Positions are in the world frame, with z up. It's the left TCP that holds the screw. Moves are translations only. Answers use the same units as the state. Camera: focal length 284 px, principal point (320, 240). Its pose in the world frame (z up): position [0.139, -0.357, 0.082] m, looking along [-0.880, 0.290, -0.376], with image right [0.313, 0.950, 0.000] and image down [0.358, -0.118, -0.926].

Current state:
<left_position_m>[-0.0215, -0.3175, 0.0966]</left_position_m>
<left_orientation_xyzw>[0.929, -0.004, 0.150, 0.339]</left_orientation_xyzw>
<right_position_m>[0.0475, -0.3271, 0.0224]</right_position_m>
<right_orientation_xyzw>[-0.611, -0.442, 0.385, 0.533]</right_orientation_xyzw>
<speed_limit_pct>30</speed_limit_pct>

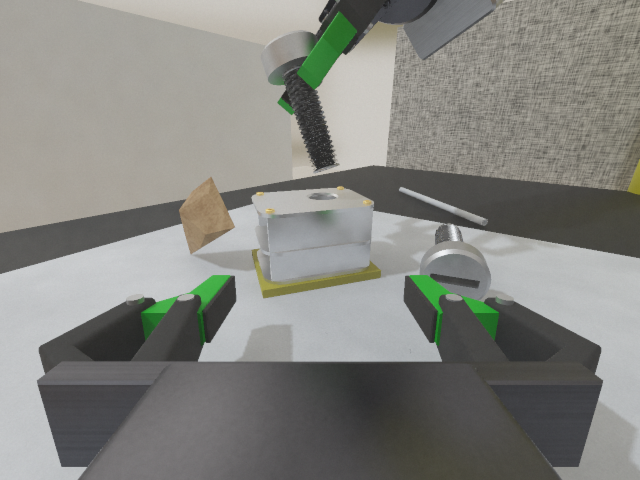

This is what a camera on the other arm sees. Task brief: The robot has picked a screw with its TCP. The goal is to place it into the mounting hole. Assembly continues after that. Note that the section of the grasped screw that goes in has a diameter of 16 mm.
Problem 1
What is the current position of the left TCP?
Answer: [-0.0215, -0.3175, 0.0966]
